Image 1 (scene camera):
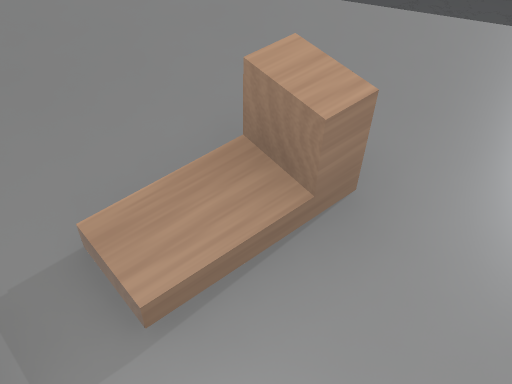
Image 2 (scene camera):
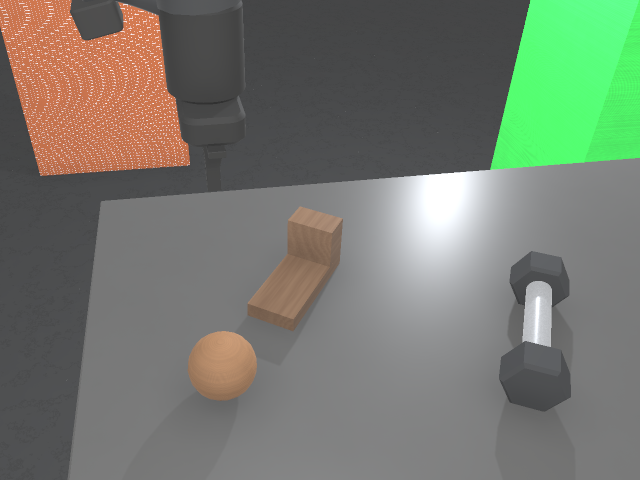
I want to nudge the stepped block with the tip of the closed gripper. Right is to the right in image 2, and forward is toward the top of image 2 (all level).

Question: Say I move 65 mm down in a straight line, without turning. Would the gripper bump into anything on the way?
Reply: No
